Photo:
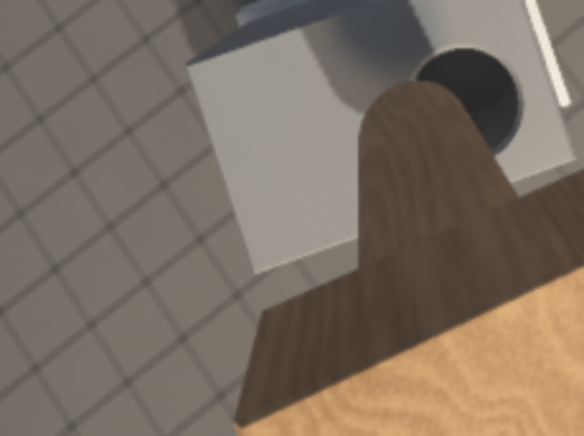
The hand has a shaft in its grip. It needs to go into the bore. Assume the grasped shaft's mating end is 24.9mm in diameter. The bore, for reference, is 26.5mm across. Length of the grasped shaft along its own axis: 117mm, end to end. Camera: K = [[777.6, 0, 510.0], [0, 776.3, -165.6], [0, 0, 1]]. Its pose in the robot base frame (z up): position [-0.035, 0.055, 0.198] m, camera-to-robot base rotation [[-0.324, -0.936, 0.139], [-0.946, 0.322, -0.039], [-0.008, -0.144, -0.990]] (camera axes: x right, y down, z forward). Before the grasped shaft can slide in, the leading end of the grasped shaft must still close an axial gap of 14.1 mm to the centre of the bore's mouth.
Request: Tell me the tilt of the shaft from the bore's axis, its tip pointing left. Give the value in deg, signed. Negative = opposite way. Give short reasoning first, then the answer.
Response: Tip at x=415, y=138
50 mm back along its center line: x=437, y=218
If it were straight, that would be at x=385, y=251
The difference has a component of 45.6 px right
At about 6.36 px/mm, that's 45.6 / 6.36 = 7.2 mm
Its back end leans asin(7.2 / 50) = 8° that way, so its tip points left
Answer: 8
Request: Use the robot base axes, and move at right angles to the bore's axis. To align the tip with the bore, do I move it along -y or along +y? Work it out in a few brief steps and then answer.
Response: Move right ≈ 9.5 mm, along [-0.49, -0.87, -0.06]
Move to the far side ≈ -4.8 mm, along [-0.87, 0.49, -0.10]
y: 9.5 × -0.87 + -4.8 × 0.49 = -10.6 mm
Answer: -y
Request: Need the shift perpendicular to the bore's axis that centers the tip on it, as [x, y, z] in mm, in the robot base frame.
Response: [-0.5, -10.7, -0.1]
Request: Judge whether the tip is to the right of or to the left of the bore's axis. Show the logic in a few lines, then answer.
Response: Tip at x=415, y=138, bore at x=463, y=104
Gap along the axis ≈ 14.1 mm
Pushed straight in, it lands at x=420, y=117
Its miss has a component of 39.9 px left
Scale that way ≈ 4.18 px/mm
Offset = 39.9 / 4.18 = 9.5 mm
Answer: left
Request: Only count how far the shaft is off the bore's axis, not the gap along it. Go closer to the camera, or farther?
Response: Closer.
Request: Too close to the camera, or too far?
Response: Too far.
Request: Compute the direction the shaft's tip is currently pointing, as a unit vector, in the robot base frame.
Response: [0.08, 0.18, -0.98]
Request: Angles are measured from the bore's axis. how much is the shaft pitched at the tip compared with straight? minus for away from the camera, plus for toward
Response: -7°
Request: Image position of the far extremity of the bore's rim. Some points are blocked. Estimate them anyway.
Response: x=453, y=159
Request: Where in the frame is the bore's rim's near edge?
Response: x=473, y=49
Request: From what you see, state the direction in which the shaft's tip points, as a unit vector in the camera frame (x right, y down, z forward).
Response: [-0.19, 0.13, 0.97]
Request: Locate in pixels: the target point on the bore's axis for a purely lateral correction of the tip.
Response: x=461, y=124
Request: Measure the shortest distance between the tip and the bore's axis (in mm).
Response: 10.7 mm
